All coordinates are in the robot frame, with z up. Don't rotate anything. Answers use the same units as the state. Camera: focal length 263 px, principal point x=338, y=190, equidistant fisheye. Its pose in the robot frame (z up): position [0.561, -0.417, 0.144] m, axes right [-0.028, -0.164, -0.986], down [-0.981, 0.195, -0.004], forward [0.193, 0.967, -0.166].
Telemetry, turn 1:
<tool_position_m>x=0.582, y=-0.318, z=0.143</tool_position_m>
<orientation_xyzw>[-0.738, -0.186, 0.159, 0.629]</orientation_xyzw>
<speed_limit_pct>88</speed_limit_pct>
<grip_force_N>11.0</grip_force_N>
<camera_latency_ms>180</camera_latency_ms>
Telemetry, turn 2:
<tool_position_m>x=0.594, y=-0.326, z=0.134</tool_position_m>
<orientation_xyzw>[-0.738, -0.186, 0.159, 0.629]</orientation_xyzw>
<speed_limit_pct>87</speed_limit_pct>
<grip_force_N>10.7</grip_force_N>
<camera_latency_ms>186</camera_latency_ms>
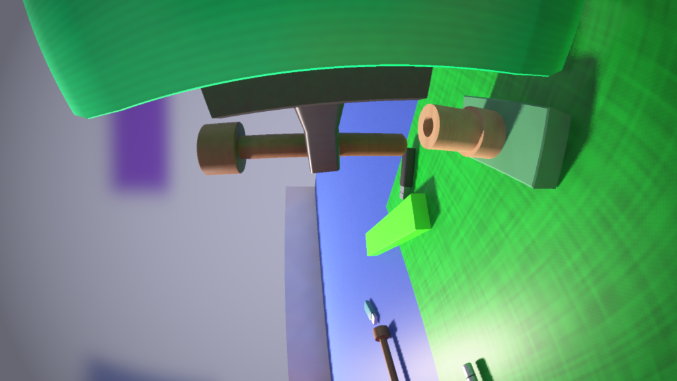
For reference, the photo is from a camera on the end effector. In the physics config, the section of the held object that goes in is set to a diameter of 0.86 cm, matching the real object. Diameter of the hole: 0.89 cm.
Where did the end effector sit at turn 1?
x=0.582, y=-0.318, z=0.143
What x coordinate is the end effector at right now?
0.594 m
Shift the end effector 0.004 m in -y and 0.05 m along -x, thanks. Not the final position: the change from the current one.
x=-0.050, y=-0.004, z=0.000
